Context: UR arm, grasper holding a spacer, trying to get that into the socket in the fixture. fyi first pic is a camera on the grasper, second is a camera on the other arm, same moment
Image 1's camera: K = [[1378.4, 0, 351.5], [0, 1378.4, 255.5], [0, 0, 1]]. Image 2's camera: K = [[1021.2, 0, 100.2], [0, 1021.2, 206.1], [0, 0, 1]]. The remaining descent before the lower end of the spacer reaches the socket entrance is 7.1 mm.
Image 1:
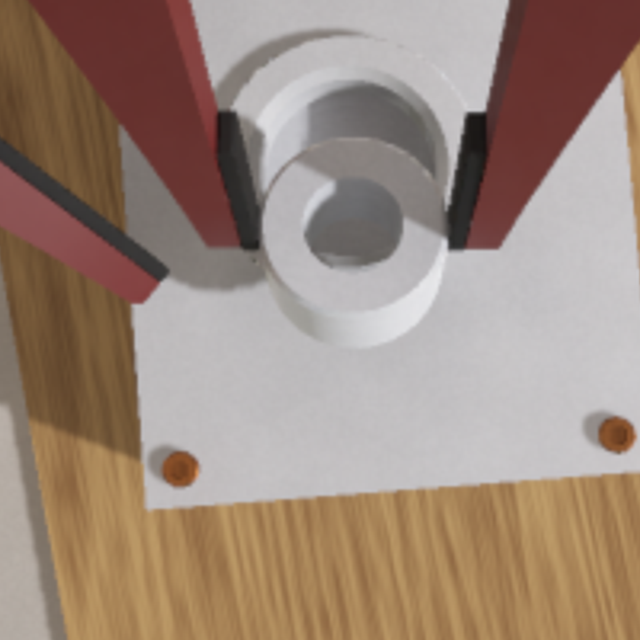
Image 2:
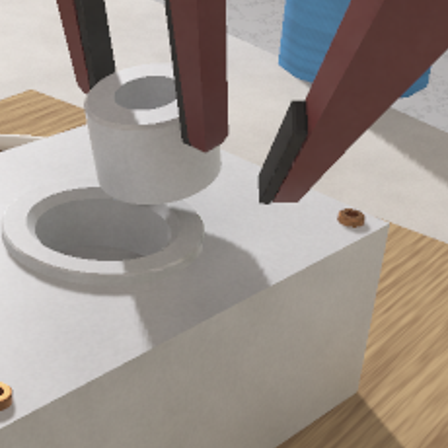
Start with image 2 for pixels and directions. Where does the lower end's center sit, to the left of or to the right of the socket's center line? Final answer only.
Right
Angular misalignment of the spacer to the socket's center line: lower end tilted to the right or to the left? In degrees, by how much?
Right, 11 deg
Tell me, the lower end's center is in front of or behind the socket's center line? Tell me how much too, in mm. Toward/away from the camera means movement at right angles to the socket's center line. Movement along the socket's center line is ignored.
Behind, 10.2 mm
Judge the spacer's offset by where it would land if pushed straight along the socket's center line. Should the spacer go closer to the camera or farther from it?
Closer
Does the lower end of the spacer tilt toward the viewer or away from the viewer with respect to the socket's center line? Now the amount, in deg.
Away, 8 deg
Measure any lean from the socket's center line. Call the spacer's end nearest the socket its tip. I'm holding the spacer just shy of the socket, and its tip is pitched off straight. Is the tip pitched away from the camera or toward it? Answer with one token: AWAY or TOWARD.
AWAY
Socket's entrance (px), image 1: [347, 166]
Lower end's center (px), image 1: [353, 262]
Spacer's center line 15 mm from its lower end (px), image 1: [353, 229]
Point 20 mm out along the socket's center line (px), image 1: [343, 147]
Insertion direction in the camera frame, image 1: [0.02, 0.06, 1.00]
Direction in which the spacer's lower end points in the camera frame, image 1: [0.01, 0.29, 0.96]
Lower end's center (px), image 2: [158, 168]
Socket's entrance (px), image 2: [103, 221]
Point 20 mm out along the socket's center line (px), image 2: [107, 124]
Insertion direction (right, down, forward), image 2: [-0.04, 0.89, 0.46]
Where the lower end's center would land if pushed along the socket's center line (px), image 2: [156, 200]
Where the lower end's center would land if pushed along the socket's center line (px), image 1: [355, 264]
